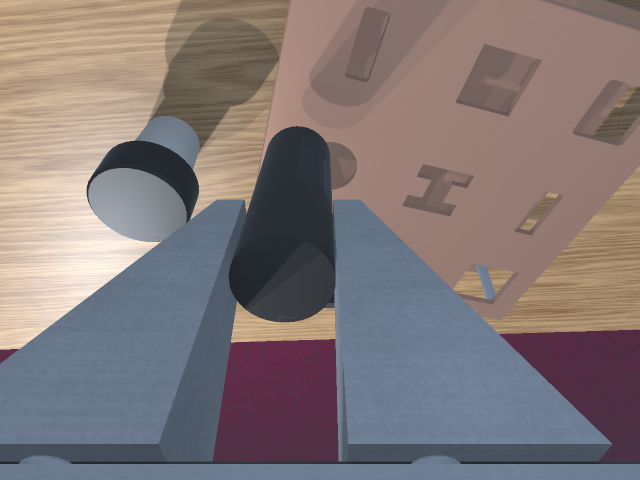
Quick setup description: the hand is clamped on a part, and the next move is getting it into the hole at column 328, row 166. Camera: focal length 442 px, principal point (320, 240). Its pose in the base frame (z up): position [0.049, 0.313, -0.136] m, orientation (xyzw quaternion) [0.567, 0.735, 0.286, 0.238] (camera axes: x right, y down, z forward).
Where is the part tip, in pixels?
(298, 157)

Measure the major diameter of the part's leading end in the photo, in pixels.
64 px

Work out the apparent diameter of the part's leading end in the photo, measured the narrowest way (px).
60 px

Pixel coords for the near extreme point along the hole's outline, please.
(330, 141)

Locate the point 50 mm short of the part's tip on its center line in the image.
(287, 242)

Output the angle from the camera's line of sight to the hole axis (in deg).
34 degrees

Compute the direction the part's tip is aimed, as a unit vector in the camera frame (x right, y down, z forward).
[0.00, -0.52, 0.86]

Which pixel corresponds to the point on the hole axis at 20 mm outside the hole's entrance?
(327, 202)

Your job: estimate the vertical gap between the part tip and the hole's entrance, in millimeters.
14.1 mm

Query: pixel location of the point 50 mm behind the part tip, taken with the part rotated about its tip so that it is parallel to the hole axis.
(284, 280)

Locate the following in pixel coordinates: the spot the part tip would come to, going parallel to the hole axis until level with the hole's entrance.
(300, 134)

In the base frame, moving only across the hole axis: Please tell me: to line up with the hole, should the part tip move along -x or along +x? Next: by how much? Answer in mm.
+x, 10.1 mm

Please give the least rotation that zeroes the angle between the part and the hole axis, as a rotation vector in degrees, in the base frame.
[-2, 12, 0]

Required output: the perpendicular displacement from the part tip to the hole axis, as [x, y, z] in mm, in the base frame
[10.1, 12.2, 0.0]

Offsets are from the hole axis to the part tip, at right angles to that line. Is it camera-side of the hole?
Yes.

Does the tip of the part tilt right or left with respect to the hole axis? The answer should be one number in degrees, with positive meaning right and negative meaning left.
0

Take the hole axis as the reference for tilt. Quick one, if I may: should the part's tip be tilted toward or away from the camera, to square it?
Toward

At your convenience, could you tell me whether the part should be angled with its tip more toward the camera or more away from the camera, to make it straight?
Toward

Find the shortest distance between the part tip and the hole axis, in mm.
15.8 mm
